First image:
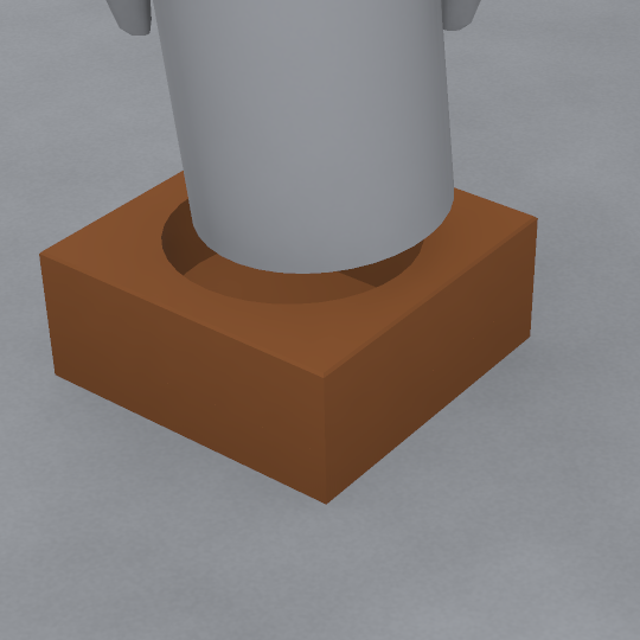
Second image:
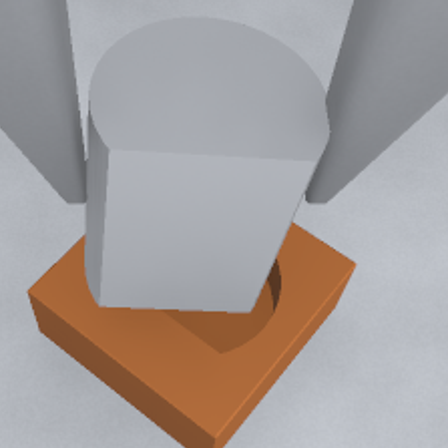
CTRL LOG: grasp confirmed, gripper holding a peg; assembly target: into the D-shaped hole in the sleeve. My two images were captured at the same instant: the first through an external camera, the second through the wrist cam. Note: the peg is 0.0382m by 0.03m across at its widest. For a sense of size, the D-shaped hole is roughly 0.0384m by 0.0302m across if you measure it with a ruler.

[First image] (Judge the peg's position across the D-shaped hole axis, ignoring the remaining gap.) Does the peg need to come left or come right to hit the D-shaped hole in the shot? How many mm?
Left, 4 mm
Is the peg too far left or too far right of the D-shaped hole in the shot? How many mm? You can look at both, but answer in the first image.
Right, 4 mm
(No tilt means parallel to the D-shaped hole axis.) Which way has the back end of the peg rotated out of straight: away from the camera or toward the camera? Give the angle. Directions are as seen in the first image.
Toward the camera, 2°
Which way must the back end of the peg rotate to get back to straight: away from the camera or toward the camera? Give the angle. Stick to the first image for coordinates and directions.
Away from the camera, 2°
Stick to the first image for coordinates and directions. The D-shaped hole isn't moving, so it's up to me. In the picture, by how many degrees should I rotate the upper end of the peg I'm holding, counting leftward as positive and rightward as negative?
-5°
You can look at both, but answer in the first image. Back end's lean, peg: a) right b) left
b
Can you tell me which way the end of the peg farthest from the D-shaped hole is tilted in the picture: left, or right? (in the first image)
Left
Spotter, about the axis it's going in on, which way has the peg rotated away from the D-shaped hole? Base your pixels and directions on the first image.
Counterclockwise
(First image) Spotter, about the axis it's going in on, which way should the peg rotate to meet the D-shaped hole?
Clockwise
